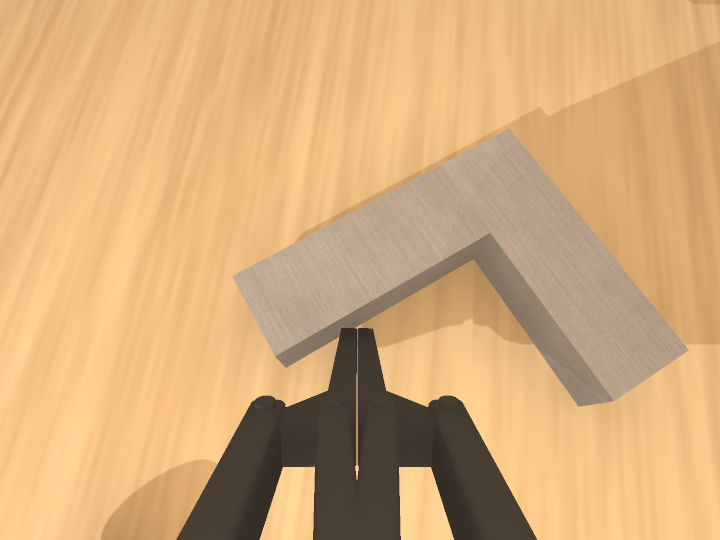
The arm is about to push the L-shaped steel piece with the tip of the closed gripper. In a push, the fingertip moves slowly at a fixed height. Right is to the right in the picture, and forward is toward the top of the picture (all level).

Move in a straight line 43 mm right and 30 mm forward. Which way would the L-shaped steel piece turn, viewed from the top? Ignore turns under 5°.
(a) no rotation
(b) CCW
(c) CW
a

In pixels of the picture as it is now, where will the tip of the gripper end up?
(481, 257)
